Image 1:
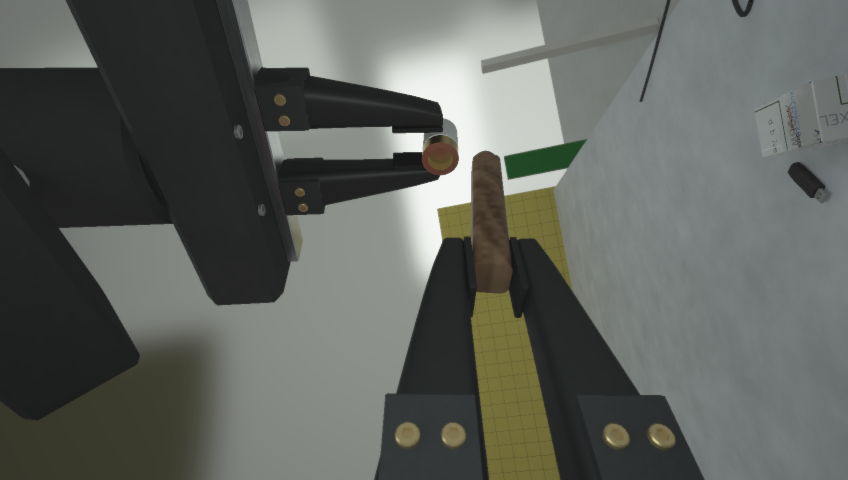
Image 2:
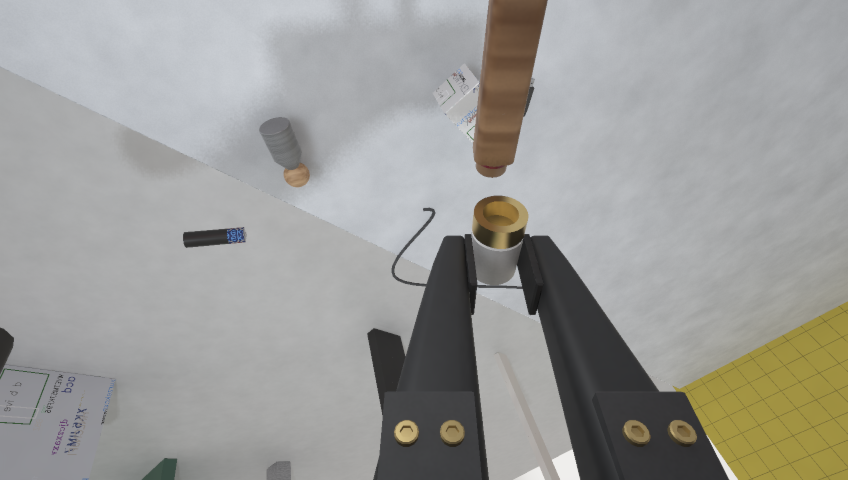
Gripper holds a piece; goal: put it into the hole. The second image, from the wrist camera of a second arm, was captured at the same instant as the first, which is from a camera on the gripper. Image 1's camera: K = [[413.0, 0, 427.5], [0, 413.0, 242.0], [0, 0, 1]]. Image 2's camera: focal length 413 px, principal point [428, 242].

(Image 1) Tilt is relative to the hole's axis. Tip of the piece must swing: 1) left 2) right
1

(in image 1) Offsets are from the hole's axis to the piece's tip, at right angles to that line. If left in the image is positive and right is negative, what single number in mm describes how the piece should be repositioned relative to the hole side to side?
+18.0 mm

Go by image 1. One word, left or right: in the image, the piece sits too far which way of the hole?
right

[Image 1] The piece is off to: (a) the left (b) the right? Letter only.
b
